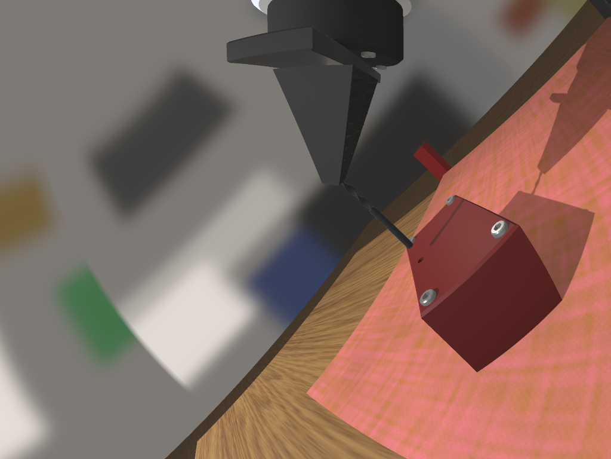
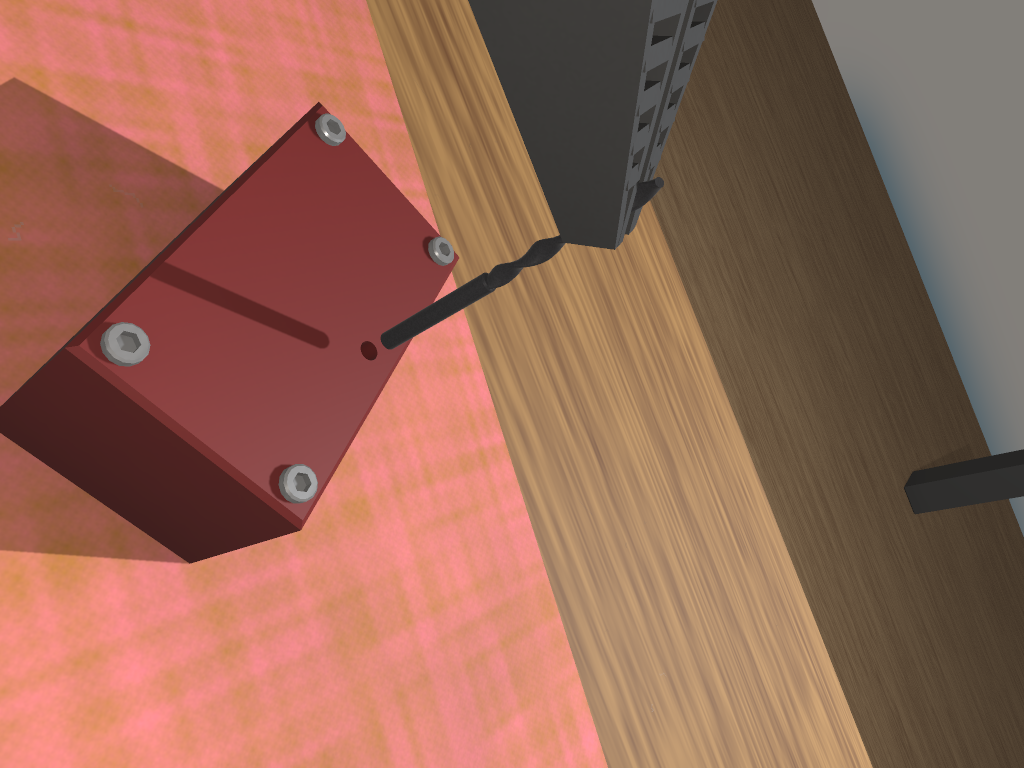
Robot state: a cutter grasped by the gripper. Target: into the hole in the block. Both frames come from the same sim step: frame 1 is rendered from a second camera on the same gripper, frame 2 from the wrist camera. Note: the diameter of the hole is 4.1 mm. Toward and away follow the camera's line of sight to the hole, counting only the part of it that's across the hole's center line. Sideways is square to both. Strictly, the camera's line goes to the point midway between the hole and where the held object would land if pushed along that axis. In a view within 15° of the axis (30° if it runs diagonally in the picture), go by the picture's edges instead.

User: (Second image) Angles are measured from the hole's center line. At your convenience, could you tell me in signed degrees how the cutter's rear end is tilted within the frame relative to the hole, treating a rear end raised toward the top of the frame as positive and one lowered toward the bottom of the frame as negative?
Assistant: +2°

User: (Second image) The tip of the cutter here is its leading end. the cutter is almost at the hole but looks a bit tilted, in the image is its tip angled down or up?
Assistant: its tip is angled down.

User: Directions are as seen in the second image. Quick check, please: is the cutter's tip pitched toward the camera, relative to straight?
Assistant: Yes

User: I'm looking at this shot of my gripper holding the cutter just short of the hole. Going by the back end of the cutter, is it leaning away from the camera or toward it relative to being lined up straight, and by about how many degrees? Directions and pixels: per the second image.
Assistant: Away from the camera, 4°

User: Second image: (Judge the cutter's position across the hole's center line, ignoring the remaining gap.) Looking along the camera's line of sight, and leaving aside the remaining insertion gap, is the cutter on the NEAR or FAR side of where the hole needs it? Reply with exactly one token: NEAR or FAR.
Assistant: NEAR

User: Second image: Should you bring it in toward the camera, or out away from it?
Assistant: Out away from it

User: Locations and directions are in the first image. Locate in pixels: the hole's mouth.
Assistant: (420, 259)

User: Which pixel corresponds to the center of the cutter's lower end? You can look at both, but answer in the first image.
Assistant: (410, 246)

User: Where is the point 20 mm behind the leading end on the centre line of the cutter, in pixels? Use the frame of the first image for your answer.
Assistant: (382, 218)

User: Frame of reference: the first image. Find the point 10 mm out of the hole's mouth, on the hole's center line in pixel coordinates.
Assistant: (407, 246)

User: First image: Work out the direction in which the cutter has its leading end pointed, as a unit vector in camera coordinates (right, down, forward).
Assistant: [0.75, 0.66, 0.01]

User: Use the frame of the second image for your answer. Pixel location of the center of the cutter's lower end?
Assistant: (386, 341)

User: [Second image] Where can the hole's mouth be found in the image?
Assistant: (369, 350)

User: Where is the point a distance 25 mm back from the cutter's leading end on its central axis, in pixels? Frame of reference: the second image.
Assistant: (480, 287)

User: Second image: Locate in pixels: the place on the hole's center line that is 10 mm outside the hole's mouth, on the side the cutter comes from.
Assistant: (400, 334)

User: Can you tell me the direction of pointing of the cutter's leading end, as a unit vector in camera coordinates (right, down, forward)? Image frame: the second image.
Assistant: [-0.74, 0.34, 0.59]

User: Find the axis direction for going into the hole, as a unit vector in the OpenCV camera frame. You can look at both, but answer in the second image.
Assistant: [-0.72, 0.29, 0.63]

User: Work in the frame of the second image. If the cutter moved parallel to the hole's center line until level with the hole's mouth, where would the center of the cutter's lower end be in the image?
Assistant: (361, 354)

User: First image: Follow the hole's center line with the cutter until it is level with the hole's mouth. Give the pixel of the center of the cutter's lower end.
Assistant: (421, 257)
